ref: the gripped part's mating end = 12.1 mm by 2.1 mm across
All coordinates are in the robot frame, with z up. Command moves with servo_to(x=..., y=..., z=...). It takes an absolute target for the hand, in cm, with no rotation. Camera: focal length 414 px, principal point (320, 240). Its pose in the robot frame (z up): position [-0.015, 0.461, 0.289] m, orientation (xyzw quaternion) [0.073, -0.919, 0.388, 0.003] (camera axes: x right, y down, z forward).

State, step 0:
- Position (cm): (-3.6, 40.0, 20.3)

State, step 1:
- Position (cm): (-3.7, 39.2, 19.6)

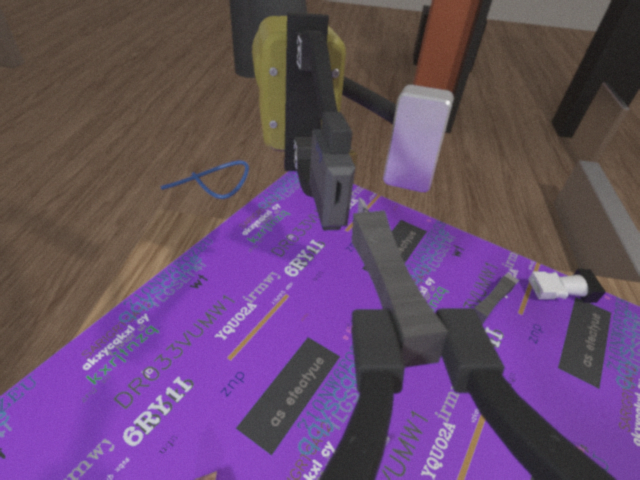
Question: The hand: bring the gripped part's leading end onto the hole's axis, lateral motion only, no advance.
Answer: servo_to(x=-3.3, y=39.4, z=19.2)
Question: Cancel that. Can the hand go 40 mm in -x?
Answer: servo_to(x=-7.7, y=39.2, z=19.6)
